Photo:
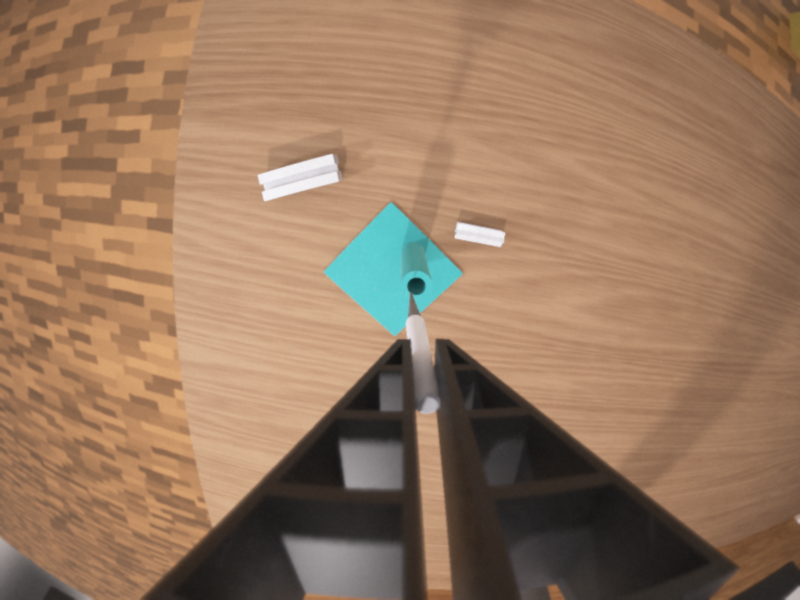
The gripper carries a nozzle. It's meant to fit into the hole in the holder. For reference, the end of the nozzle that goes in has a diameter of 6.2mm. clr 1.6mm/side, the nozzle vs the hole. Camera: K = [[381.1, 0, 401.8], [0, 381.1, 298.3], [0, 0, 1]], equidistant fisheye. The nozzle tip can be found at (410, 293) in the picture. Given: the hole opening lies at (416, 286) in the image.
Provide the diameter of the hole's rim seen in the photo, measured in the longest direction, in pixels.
19 px
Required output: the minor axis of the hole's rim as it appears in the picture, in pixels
18 px
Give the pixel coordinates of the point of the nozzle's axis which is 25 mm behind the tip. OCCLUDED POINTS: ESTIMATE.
(414, 314)
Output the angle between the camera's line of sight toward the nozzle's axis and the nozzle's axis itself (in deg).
21°
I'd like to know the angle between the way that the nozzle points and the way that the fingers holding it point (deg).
2°
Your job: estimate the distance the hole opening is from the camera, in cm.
18.8 cm
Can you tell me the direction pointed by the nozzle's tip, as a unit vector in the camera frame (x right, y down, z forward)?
[-0.03, -0.36, 0.93]
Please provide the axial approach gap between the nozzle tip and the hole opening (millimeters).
7 mm
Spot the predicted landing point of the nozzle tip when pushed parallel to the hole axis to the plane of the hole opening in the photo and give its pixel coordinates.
(410, 288)
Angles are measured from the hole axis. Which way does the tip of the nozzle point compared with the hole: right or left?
Left
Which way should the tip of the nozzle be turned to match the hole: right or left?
Right
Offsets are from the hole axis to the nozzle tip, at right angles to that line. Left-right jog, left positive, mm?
-3 mm
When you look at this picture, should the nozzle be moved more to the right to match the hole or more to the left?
right
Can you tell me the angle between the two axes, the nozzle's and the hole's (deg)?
2°
